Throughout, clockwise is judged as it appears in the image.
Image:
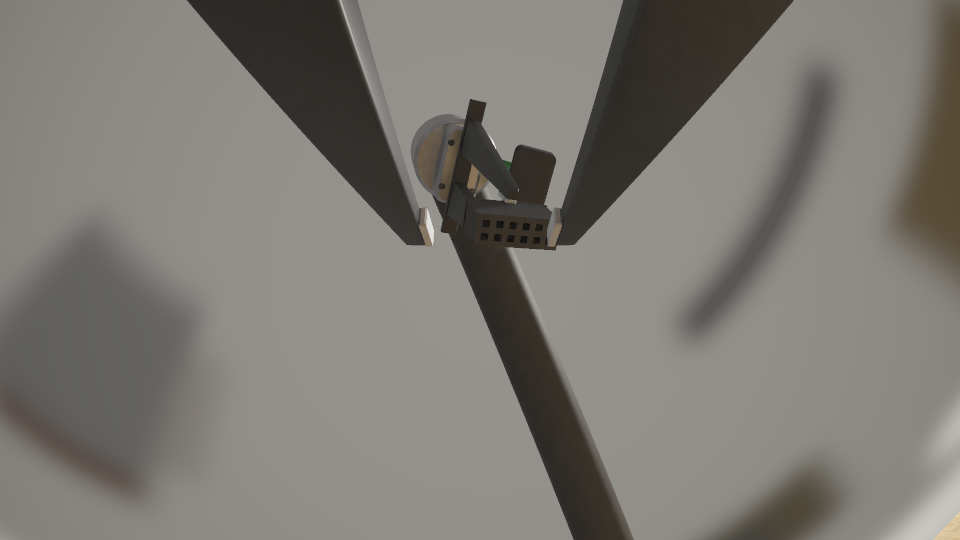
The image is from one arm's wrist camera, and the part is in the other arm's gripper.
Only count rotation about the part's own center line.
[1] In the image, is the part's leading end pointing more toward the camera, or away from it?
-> toward
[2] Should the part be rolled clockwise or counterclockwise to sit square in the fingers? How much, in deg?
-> 4.9° clockwise
